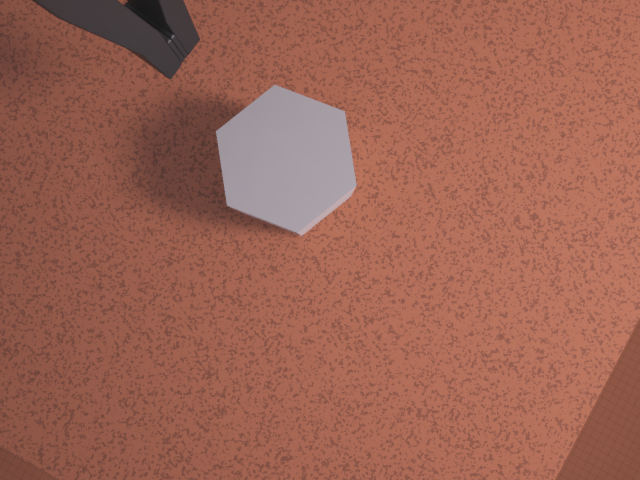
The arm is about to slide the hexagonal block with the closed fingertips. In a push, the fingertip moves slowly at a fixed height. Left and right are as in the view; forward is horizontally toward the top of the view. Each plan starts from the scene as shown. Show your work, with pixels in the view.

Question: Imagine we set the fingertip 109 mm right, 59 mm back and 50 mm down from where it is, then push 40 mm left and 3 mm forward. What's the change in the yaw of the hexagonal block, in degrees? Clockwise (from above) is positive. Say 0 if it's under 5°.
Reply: Center of mass: (289, 167)
Path: (389, 194) to (319, 188)
Looking along the push, its line passes 9 mm left of the center of mass.
Pushing on the left turns it clockwise.
Answer: 17

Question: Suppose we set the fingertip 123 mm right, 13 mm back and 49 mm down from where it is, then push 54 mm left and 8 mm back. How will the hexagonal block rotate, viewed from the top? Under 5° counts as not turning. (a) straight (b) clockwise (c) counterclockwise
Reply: Center of mass: (289, 167)
Path: (414, 114) to (320, 128)
Looking along the push, its line passes 21 mm right of the center of mass.
Pushing on the right turns it counterclockwise.
Answer: c

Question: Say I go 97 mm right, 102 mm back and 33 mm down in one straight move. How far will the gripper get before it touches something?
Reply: Path of the gripper's tip: (163, 43) to (373, 270)
Height above the table: 60 mm to 27 mm
After 94 mm, a finger hits the hexagonal block at (288, 186).
Answer: About 94 mm
